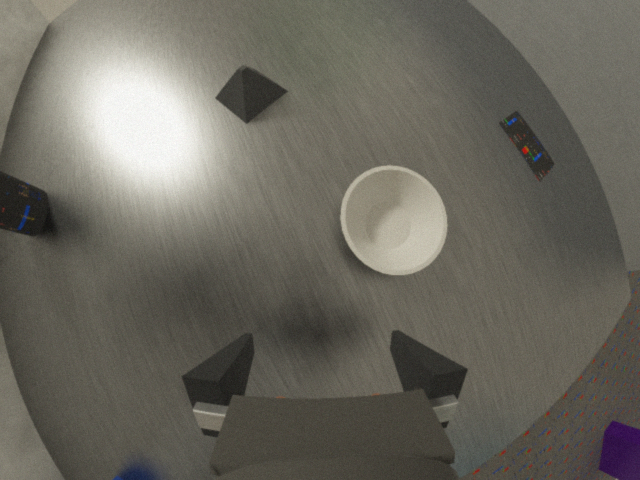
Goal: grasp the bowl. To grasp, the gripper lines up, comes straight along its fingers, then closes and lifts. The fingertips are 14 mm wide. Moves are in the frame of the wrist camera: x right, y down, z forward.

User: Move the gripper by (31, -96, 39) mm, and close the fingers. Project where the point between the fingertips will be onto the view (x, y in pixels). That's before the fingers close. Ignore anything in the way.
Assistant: (365, 192)

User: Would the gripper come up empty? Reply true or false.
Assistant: true
